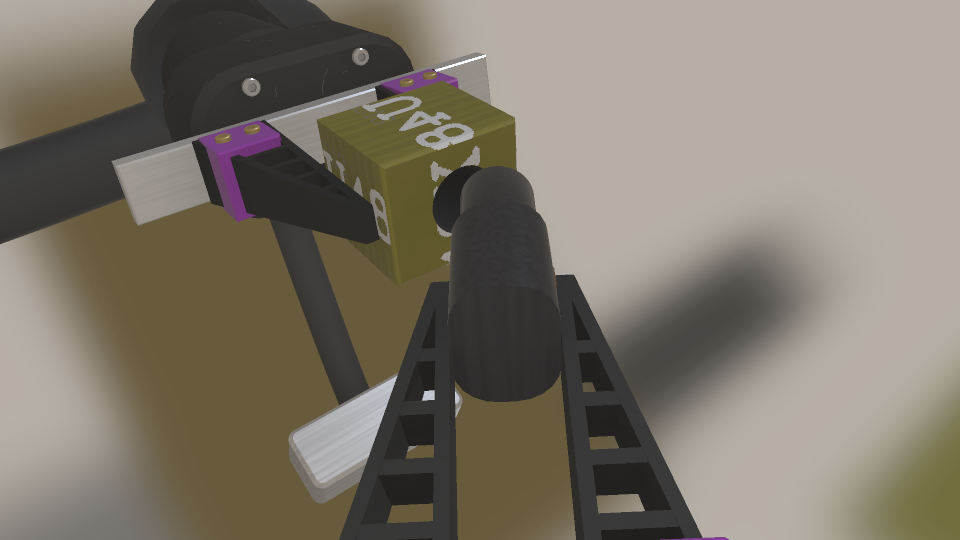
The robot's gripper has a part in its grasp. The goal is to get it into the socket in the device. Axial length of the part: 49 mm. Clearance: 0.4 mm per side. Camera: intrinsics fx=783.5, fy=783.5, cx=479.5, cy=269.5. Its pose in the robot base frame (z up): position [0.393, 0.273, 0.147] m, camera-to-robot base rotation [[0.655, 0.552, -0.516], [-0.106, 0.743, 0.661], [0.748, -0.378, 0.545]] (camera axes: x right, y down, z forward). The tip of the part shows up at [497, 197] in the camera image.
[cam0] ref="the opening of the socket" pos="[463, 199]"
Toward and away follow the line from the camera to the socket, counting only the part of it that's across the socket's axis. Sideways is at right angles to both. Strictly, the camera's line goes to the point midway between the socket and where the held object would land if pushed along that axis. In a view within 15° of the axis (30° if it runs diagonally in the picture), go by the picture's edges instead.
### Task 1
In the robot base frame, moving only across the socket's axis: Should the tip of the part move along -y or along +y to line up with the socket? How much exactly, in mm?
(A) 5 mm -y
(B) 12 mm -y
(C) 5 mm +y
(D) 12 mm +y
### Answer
C

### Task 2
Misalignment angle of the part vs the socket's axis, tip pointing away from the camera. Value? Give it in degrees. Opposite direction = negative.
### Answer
25

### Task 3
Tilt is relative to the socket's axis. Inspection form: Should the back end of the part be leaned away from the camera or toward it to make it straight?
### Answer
The back end should be leaned 25° away from the camera.

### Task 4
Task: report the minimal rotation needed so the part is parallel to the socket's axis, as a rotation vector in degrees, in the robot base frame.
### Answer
[-7, -33, -2]

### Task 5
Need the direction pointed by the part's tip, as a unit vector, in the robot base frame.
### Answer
[-0.75, 0.12, 0.66]

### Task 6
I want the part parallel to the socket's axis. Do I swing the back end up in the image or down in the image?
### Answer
Up

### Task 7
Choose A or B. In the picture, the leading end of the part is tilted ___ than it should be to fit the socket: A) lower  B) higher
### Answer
B

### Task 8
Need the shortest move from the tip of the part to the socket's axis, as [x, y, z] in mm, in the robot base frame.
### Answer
[0.7, 4.5, -1.8]
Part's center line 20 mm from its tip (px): [500, 248]
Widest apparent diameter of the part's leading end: 69 px
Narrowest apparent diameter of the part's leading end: 60 px
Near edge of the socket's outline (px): [440, 184]
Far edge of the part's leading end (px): [519, 219]
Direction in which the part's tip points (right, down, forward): [-0.01, -0.57, 0.82]
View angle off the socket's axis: 42°
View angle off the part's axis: 30°
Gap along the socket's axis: 10 mm
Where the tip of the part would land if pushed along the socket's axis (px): [469, 179]
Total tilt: 34°
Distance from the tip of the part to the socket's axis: 5 mm
